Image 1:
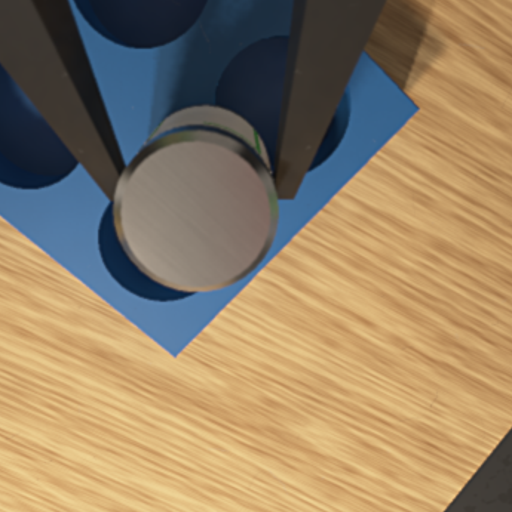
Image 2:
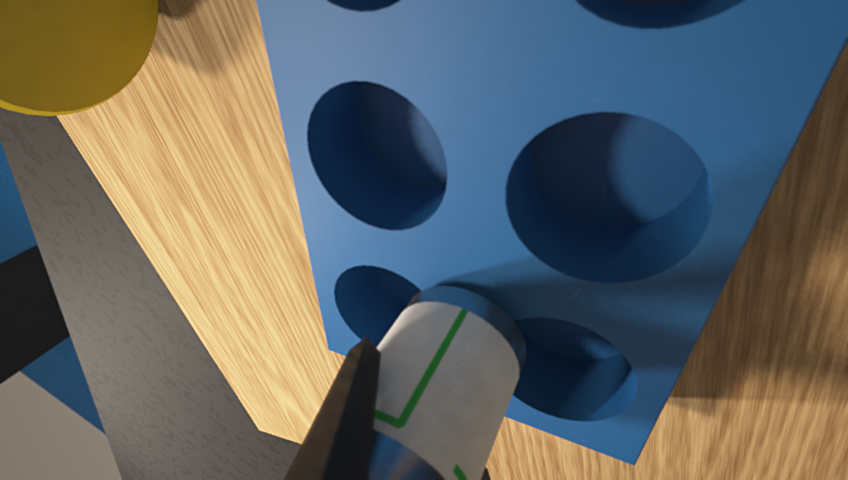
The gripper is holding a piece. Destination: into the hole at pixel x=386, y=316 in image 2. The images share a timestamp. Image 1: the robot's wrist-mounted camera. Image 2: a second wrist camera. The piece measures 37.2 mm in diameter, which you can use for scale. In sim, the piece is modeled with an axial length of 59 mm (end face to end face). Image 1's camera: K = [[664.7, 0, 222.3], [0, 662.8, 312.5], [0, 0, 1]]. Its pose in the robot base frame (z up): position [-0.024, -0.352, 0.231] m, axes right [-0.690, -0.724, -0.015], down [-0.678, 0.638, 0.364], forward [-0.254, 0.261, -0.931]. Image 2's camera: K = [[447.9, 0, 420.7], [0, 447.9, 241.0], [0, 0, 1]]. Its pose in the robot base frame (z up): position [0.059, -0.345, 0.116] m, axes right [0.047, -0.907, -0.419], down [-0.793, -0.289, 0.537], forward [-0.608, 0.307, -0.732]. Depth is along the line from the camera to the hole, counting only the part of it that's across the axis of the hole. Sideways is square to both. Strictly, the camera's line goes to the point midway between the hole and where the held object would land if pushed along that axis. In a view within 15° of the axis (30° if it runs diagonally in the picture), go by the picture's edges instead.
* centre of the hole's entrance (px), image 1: (161, 242)
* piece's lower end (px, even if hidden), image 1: (206, 166)
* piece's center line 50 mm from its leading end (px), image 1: (197, 207)
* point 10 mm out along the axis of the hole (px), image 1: (158, 250)
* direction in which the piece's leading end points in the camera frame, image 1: [0.02, -0.40, 0.92]
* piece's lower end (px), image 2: (466, 331)
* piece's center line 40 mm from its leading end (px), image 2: (402, 450)
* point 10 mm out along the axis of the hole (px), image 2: (371, 337)
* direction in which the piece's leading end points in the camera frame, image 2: [0.44, -0.55, 0.71]
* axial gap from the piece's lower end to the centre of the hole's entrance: 1 mm
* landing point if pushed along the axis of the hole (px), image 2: (466, 329)
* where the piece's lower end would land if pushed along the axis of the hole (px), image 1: (206, 166)

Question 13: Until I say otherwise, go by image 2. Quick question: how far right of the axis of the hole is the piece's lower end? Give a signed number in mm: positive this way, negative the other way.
23

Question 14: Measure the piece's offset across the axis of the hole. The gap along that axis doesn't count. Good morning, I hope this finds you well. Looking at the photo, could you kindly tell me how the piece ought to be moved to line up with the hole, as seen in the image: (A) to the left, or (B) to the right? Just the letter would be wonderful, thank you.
A

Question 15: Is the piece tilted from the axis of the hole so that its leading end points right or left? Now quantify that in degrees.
right, 1°

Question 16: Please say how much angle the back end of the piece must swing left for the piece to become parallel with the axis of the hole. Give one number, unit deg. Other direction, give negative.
-1

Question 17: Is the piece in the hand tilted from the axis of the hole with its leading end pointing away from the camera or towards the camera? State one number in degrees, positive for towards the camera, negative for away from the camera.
2

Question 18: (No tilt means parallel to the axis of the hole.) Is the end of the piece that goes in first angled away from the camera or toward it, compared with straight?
toward

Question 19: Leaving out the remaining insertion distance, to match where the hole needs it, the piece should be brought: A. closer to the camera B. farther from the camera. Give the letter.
B
